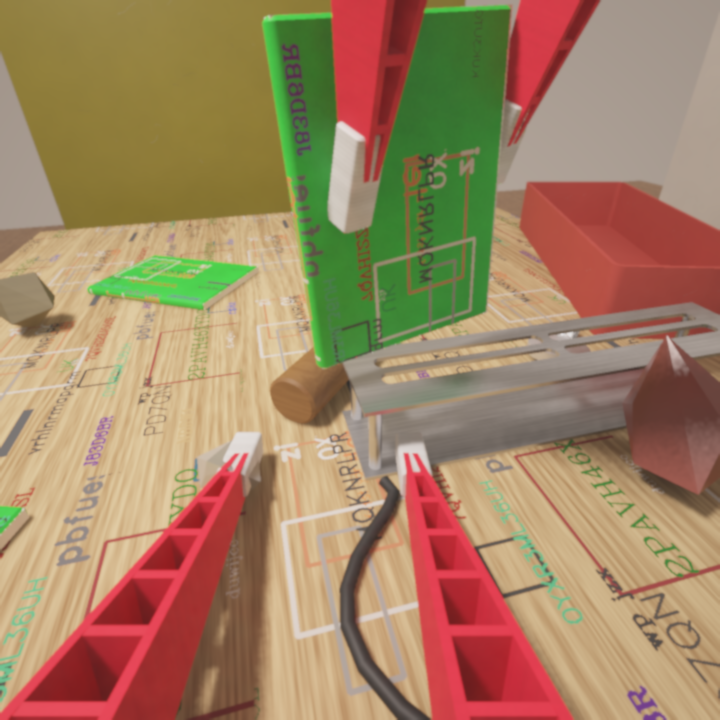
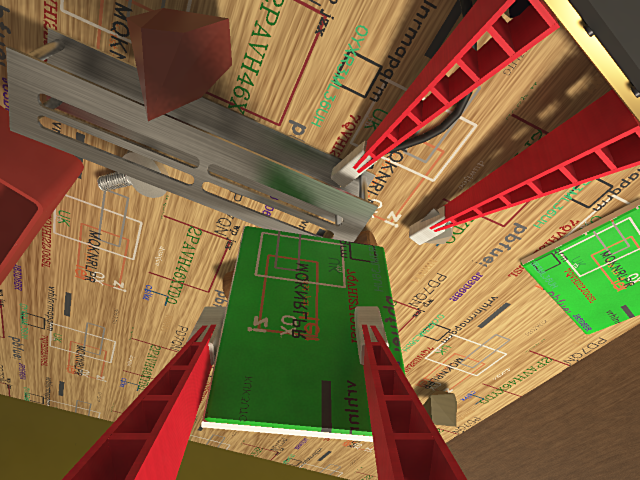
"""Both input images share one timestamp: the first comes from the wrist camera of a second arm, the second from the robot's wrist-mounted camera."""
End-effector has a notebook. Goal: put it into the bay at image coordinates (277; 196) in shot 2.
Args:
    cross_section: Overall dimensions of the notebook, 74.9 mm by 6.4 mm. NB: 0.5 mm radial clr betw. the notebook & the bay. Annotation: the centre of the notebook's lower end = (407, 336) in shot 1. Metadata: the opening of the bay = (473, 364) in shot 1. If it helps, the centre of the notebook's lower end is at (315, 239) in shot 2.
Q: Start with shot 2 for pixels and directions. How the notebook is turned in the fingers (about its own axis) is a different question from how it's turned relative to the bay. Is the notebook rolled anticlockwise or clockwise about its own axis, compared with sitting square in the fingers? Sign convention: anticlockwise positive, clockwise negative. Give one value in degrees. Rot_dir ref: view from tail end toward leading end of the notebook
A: -12

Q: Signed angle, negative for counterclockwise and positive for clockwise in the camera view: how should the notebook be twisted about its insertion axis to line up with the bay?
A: 13°

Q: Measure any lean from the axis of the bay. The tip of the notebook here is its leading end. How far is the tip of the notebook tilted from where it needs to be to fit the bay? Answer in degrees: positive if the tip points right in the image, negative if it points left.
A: -4°

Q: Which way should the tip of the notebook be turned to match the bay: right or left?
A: Right

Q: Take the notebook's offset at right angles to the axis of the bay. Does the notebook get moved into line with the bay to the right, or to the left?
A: left

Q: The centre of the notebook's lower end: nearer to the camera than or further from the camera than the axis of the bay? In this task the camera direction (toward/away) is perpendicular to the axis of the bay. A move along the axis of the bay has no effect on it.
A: Further

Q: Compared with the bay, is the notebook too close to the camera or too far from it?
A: Too far
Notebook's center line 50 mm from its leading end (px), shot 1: (403, 204)
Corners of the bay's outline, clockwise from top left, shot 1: (381, 373), (550, 347), (561, 356), (386, 384)
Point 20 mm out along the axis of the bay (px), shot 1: (479, 320)
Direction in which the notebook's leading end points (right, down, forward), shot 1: [0.08, 0.84, 0.54]
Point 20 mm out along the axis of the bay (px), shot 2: (272, 220)
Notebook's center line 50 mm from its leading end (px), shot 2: (314, 316)
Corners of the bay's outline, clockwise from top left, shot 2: (210, 162), (344, 218), (338, 227), (207, 174)
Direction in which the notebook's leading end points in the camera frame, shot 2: [0.00, -0.67, 0.74]
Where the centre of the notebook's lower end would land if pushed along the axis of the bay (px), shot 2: (316, 224)
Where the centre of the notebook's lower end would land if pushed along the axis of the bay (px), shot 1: (405, 364)
